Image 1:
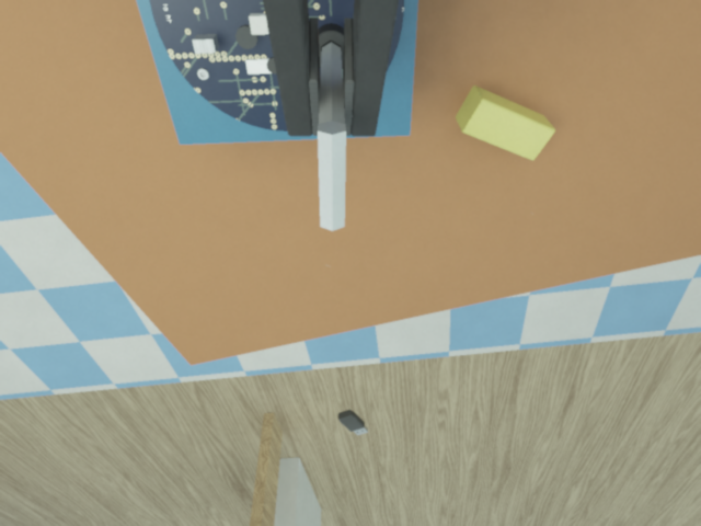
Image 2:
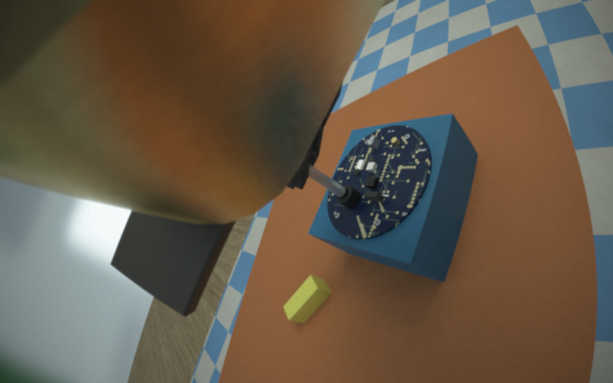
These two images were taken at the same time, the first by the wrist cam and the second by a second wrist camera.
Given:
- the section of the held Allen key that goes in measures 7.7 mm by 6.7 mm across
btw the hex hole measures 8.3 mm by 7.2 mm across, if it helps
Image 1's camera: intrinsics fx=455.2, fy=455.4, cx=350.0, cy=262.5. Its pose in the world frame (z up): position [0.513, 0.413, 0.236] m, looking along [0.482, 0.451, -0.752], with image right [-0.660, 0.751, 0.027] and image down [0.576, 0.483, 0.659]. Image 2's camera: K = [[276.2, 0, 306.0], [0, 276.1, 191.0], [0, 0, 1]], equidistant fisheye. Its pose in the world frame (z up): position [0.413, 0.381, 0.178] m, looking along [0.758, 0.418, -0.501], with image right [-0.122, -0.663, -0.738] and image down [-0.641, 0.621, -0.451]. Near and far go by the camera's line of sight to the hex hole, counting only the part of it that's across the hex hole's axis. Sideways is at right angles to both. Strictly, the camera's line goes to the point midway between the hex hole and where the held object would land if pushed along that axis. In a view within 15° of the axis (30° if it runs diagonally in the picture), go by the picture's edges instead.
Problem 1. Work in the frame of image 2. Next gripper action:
Twist the held Allen key 3 deg counterclockwise, as seen from its tail end. Then slide it straight in.
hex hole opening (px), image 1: [331, 52]
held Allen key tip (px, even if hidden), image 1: [331, 53]
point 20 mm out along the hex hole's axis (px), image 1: [331, 71]
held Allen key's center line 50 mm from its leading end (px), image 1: [331, 110]
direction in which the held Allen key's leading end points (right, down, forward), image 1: [-0.03, -0.66, 0.75]
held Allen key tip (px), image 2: [342, 192]
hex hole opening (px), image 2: [343, 193]
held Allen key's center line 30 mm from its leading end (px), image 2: [310, 171]
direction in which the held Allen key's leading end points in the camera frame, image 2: [0.74, 0.45, 0.50]
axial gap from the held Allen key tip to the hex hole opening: 1.4 mm
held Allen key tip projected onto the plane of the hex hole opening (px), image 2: [343, 193]
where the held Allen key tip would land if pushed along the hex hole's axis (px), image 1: [331, 52]
